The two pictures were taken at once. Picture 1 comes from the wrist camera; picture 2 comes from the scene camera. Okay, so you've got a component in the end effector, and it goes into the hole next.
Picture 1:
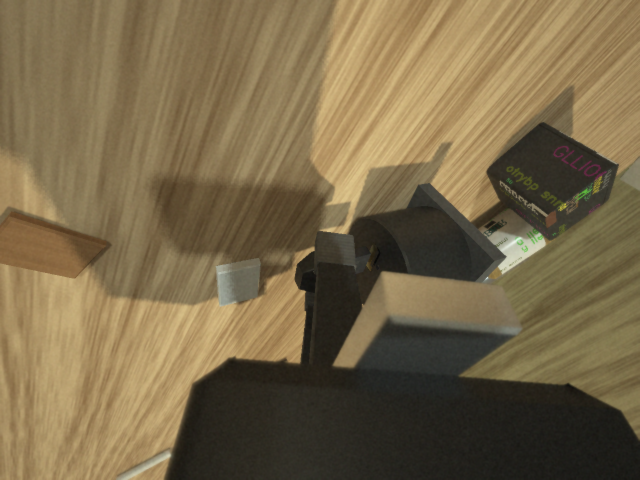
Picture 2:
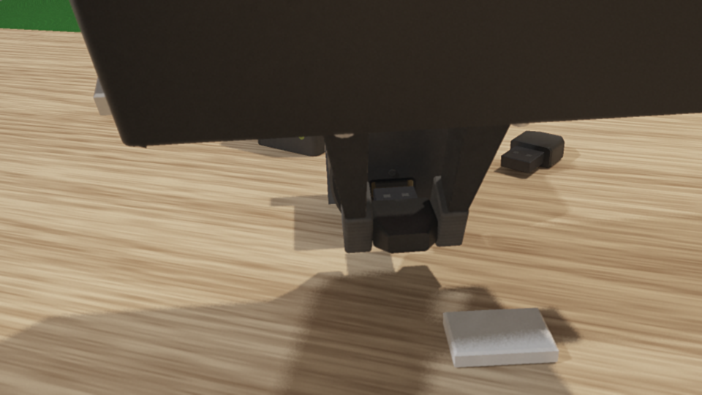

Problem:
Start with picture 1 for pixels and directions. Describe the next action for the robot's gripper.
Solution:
It's lined up and straight, so guide it straight in.
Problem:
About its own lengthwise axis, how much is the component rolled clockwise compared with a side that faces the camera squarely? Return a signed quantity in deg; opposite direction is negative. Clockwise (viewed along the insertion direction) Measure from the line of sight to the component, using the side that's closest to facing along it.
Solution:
-33
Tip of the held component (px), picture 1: [364, 259]
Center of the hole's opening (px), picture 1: [371, 257]
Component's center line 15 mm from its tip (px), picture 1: [332, 267]
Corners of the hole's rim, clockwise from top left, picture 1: [372, 243], [379, 252], [370, 271], [364, 262]
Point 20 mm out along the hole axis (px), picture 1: [329, 268]
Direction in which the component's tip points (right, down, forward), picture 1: [0.90, -0.20, 0.40]
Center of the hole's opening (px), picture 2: [392, 188]
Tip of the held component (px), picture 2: [393, 193]
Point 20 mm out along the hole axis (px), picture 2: [401, 220]
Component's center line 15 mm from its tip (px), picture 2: [400, 217]
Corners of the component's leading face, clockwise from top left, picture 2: [373, 188], [413, 185], [413, 199], [373, 202]
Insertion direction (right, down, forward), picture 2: [-0.07, -0.44, 0.89]
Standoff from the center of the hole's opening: 3 mm
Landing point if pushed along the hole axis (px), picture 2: [392, 189]
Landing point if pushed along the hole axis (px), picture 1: [371, 257]
